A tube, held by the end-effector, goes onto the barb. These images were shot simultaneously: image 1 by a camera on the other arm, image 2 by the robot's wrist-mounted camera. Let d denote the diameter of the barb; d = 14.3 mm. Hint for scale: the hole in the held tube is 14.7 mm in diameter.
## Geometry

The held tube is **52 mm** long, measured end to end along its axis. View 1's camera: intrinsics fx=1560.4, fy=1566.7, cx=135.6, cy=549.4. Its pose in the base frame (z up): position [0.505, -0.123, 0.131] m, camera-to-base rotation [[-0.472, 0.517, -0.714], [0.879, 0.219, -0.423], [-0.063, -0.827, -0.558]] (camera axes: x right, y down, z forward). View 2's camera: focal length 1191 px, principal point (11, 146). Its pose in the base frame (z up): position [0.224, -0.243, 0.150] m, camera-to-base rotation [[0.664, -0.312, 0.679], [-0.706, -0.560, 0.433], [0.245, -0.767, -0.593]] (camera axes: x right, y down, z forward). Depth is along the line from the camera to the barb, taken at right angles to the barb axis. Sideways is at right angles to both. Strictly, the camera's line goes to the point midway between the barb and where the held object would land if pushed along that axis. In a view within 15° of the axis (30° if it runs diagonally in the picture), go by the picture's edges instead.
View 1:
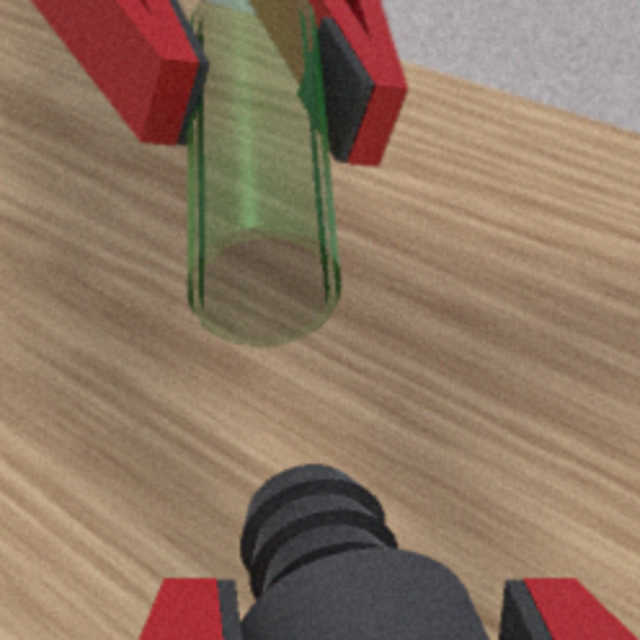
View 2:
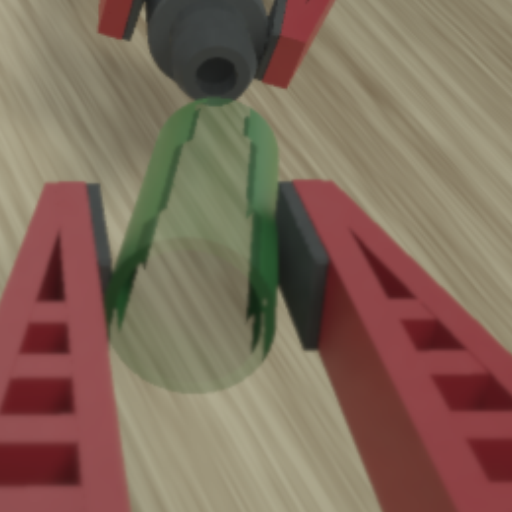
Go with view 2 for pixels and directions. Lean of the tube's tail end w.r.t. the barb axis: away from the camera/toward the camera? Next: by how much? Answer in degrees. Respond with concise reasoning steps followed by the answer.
Leading end at (216, 156)
50 mm back along its center line: (190, 307)
If it were straight, that would be at (255, 383)
The difference has a component of 76.9 px toward the camera
At about 7.77 px/mm, that's 76.9 / 7.77 = 9.9 mm
Its tail end leans asin(9.9 / 50) = 11° that way, so its leading end points away from the camera
So: toward, 11 degrees
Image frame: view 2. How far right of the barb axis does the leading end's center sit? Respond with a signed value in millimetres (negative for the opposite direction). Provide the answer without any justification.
-2.2
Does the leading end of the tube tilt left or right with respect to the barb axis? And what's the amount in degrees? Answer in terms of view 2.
right, 6 degrees
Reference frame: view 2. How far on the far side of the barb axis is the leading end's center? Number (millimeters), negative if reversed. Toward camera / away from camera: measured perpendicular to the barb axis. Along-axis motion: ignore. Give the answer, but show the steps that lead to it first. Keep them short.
View 2: leading end at (216, 156), barb at (216, 76)
View 1: leading end at (264, 290), barb at (302, 509)
Let g be the gap along the axis, d the offset away from view 2's camera, and s the offset to the right in view 2
s ≈ -2.2 mm
In view 2 it looks 11.1 mm out along the axis: 0.42 g + 0.91 d + 0.01 s = 11.1
In view 1 it looks 24.4 mm out along the axis: 0.68 g - 0.51 d + 0.52 s = 24.4
Solving: g = 34.7 mm, d = -3.8 mm
So: -3.8
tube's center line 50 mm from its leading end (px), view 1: (252, 44)
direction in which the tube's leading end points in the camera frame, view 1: [-0.02, 0.76, -0.65]
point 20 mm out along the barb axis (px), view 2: (227, 130)
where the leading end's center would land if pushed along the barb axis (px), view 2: (199, 58)
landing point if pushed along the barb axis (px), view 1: (342, 484)
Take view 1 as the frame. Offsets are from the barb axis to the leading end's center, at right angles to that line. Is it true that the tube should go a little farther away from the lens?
Yes
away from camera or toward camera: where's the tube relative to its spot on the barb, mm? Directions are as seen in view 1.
toward camera, 1.1 mm
